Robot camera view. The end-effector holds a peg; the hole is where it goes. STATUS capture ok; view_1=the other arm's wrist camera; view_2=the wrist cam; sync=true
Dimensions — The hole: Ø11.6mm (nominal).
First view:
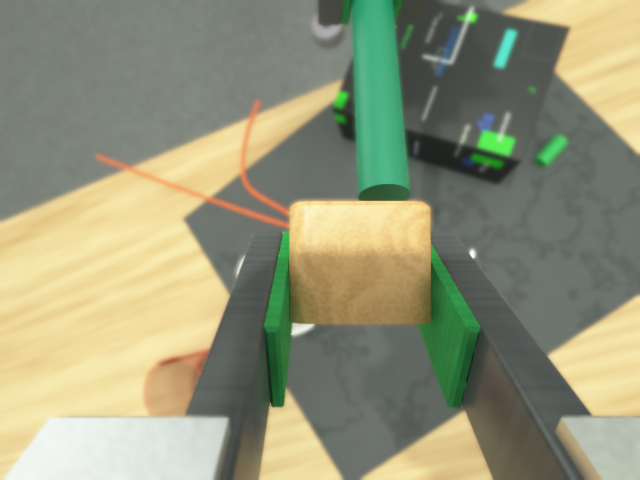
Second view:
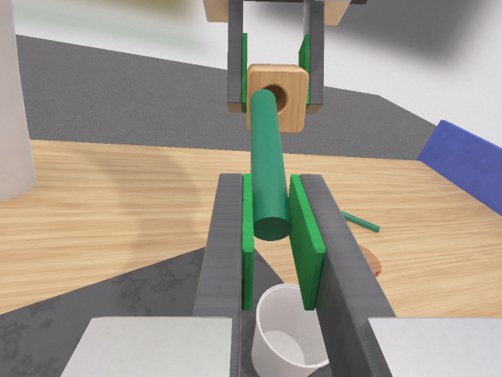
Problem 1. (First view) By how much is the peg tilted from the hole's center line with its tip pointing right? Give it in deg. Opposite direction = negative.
2.4
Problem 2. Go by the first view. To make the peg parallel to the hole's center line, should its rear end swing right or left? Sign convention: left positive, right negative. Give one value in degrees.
-2.4
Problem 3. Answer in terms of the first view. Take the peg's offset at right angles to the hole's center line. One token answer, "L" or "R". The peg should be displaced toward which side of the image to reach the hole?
L
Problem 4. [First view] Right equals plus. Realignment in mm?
-3.9 mm
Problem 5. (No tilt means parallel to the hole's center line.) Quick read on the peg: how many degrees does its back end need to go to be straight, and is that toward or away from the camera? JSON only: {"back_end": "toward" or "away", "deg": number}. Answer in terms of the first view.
{"back_end": "toward", "deg": 17.5}
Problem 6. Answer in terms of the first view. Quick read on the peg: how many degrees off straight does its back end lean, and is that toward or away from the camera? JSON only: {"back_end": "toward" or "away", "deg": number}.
{"back_end": "away", "deg": 17.5}
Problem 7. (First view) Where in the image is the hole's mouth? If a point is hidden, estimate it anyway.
x=363, y=209
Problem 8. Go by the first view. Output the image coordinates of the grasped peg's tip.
x=383, y=196
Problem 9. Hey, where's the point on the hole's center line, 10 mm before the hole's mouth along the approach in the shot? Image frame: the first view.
x=363, y=158
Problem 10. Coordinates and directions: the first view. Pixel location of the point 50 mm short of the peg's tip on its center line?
x=372, y=11
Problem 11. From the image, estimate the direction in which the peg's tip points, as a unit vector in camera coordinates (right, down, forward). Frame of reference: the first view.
[0.00, 0.94, -0.34]
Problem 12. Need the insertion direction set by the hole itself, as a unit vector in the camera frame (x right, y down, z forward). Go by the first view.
[0.00, 1.00, -0.04]
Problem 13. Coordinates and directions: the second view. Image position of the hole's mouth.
x=272, y=100
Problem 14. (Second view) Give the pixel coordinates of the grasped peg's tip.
x=263, y=101
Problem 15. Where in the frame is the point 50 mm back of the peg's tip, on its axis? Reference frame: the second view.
x=269, y=194
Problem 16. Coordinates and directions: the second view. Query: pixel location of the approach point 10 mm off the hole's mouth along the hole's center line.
x=274, y=106
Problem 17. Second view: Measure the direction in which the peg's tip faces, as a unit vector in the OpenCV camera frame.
[0.00, -0.72, 0.69]
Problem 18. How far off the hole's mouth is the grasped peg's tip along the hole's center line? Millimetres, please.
2.6 mm
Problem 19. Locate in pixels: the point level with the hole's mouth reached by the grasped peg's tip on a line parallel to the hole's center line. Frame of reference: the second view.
x=262, y=99
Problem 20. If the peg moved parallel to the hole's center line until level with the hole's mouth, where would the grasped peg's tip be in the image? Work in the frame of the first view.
x=384, y=209
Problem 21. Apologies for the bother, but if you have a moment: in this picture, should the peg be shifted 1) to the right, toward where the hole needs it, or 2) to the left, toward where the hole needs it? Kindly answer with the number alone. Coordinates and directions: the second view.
1
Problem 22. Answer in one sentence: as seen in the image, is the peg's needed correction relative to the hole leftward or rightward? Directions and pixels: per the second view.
Its needed correction is rightward.
